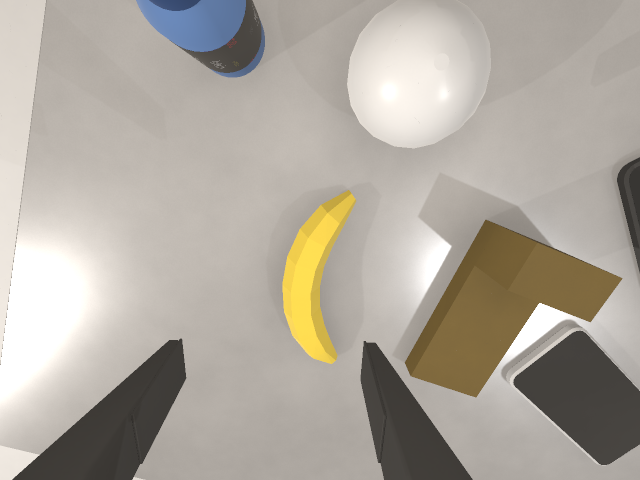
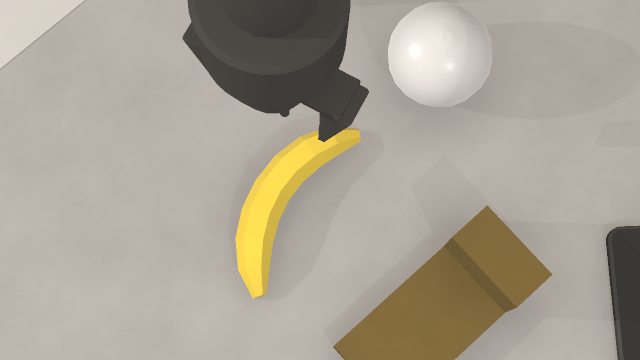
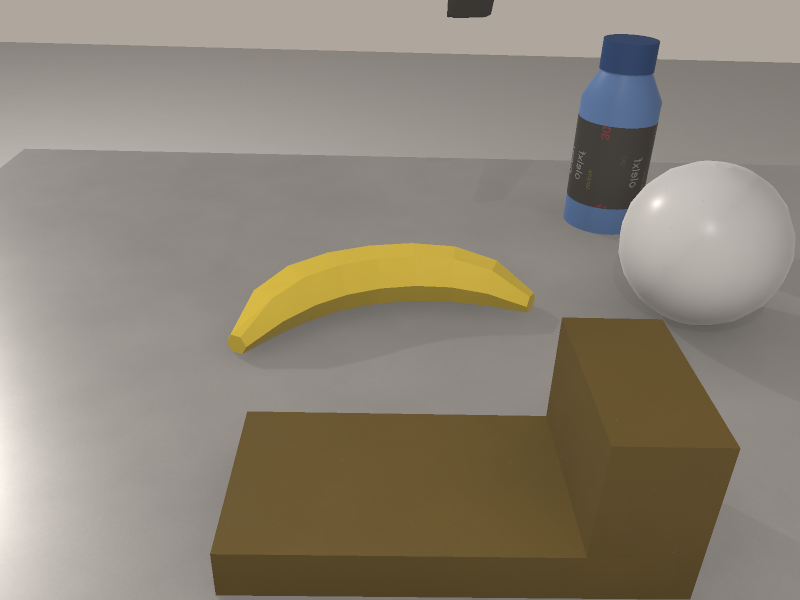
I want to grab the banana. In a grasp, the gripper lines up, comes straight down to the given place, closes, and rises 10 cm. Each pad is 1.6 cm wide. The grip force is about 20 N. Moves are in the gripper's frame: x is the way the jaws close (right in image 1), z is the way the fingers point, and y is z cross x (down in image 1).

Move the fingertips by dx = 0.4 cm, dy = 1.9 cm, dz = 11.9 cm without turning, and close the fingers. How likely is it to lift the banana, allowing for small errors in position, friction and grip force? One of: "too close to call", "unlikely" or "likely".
likely

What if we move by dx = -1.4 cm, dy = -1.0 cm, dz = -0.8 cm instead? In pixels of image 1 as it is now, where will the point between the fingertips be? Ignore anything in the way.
(225, 349)

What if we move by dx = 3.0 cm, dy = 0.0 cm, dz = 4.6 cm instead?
(347, 297)

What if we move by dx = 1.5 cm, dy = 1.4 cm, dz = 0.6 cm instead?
(317, 381)

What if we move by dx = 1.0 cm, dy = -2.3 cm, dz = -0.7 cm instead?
(305, 310)

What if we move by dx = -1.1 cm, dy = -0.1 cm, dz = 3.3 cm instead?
(256, 307)

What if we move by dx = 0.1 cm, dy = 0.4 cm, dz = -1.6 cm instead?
(271, 408)

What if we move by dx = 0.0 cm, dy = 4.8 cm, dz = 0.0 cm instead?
(274, 465)

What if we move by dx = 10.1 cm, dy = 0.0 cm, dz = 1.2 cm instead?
(537, 341)
